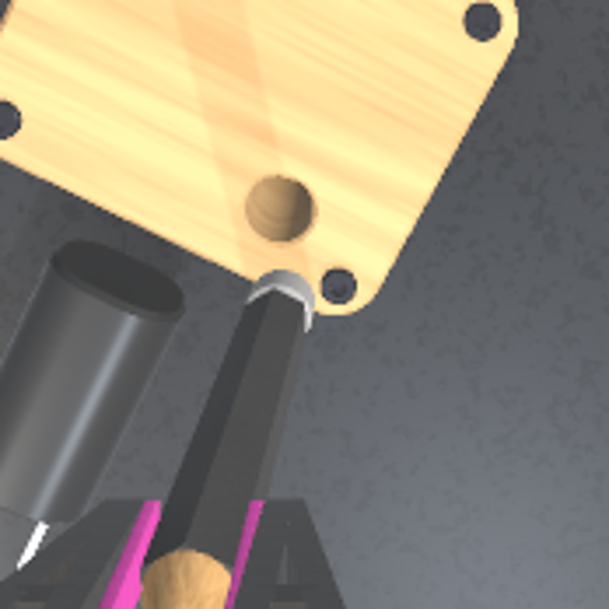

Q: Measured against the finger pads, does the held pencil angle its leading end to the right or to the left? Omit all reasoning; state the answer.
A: Right

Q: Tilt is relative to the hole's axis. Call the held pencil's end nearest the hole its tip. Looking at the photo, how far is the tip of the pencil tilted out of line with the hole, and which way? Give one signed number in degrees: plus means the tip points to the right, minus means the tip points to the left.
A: 2°

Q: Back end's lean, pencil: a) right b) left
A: b

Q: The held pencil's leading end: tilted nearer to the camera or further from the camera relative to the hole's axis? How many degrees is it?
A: Further, 1°

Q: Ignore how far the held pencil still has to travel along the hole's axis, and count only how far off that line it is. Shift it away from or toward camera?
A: Toward

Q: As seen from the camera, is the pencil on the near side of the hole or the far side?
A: far

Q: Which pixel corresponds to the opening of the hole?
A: x=279, y=210

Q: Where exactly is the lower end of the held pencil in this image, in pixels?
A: x=283, y=298

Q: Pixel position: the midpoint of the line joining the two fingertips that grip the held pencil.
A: x=205, y=520

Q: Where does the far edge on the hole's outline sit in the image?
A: x=271, y=242

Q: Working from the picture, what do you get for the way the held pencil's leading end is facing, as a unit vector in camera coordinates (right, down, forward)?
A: [0.03, -0.27, 0.96]

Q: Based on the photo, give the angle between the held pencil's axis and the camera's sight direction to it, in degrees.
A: 19°

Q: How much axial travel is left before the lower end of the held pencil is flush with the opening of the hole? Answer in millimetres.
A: 1 mm

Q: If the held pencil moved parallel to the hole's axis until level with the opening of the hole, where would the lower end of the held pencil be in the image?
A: x=283, y=295

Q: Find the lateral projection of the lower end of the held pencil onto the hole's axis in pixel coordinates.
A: x=278, y=212

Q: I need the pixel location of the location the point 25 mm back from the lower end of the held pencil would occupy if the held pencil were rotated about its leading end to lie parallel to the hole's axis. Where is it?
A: x=268, y=365
